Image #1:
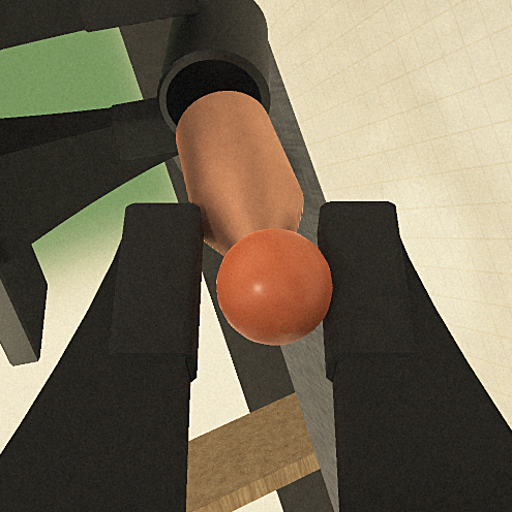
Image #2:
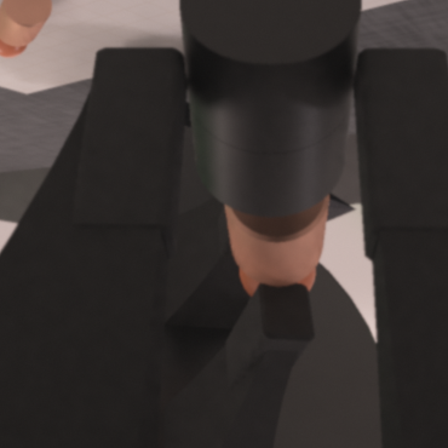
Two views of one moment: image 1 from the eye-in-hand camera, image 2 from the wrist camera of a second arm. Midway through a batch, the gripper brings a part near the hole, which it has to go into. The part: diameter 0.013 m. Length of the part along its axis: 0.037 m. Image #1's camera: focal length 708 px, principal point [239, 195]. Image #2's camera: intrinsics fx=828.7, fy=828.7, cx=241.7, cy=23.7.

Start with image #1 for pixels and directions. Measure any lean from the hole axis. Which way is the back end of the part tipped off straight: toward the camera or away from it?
The back end is tipped toward the camera.
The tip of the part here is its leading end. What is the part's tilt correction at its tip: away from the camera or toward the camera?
The tip needs 3° toward the camera.
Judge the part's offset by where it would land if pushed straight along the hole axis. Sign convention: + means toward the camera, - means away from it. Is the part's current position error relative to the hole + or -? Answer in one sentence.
The error is +.
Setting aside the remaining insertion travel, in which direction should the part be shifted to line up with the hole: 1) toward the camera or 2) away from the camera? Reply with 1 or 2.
2
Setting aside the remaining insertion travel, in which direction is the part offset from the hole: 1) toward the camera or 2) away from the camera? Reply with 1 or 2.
1
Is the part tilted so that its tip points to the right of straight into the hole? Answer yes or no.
no
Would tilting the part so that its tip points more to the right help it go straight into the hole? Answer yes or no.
yes
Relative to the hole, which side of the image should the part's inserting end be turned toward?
Right
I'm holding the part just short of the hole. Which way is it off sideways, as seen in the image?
Right.
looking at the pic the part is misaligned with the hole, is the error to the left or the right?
to the right
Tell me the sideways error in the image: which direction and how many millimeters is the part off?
Right, 1.6 mm
